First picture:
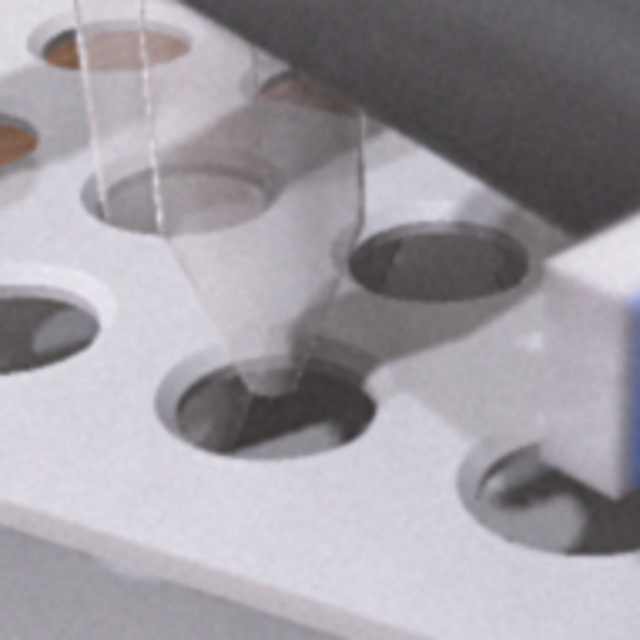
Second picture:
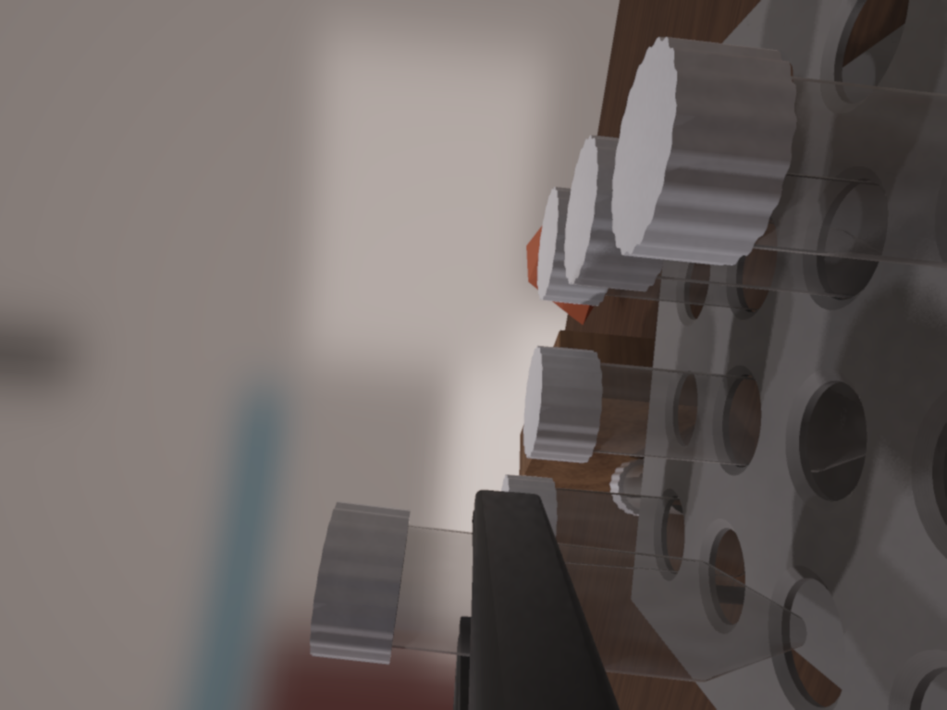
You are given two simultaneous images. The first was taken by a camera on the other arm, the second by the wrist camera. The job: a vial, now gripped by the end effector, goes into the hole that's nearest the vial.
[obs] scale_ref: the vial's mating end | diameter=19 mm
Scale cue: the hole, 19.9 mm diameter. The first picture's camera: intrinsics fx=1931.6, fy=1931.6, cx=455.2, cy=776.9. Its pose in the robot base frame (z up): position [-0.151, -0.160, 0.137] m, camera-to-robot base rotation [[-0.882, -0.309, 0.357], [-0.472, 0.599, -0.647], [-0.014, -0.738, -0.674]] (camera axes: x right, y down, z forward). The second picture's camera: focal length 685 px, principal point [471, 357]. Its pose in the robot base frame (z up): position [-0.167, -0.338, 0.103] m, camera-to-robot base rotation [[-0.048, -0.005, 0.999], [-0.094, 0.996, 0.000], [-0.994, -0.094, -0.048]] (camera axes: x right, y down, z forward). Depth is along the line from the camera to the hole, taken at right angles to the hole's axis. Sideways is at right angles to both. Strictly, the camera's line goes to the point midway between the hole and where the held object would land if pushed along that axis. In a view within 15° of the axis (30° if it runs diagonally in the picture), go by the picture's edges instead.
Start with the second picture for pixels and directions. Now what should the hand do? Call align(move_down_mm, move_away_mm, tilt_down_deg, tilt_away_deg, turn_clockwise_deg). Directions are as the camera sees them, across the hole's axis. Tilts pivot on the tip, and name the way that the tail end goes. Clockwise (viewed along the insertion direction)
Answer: align(1.3, -0.6, 2, 1, 0)
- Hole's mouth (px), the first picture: [275, 393]
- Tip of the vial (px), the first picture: [271, 384]
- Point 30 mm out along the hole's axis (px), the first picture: [249, 93]
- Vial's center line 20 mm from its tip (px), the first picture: [260, 188]
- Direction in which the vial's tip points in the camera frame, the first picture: [-0.01, 0.76, 0.65]
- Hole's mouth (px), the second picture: [803, 639]
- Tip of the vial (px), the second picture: [798, 631]
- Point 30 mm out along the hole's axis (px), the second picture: [625, 626]
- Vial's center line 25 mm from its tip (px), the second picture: [653, 614]
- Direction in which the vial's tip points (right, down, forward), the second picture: [0.99, 0.13, 0.05]
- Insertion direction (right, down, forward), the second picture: [0.99, 0.09, 0.05]
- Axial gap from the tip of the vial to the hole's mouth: 0.2 mm
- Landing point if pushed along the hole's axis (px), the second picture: [800, 631]
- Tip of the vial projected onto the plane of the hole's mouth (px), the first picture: [272, 386]
